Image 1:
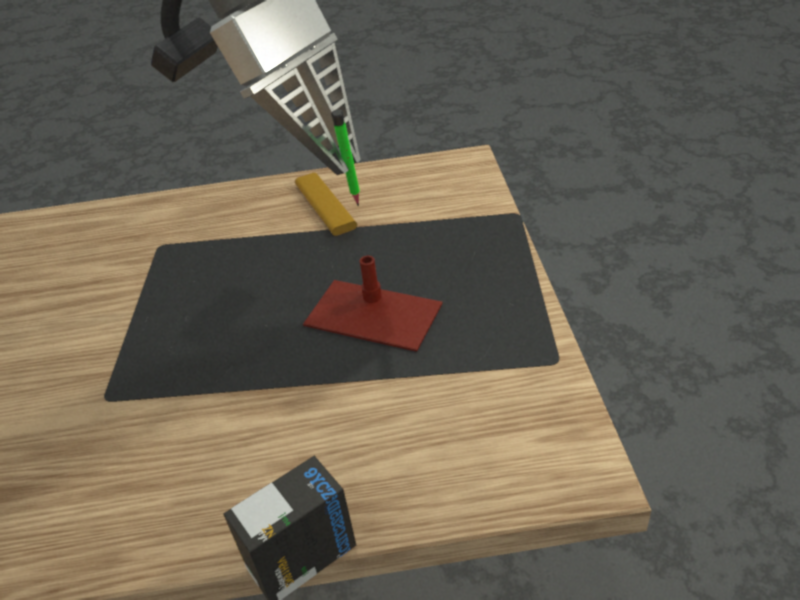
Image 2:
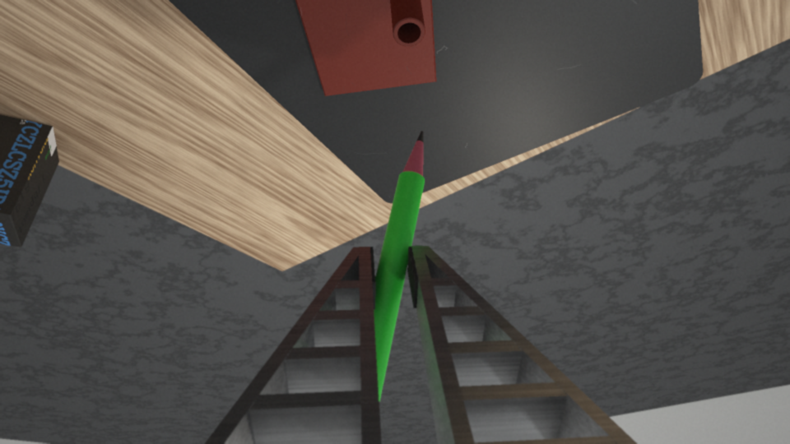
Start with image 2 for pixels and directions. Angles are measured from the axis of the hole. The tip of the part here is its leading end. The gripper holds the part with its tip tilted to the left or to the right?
The tip is tilted to the right.
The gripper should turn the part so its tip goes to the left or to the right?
So the tip goes to the left.
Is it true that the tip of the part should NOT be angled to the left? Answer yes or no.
no
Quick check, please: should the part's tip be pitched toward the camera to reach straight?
No
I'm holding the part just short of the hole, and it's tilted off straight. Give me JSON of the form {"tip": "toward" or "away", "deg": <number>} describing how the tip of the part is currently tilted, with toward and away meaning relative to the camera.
{"tip": "toward", "deg": 5}
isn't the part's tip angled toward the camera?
yes
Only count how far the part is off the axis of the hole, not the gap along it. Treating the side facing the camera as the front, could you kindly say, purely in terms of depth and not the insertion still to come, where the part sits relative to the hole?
In front of it
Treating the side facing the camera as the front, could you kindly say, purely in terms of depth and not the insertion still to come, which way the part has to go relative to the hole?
Toward the back
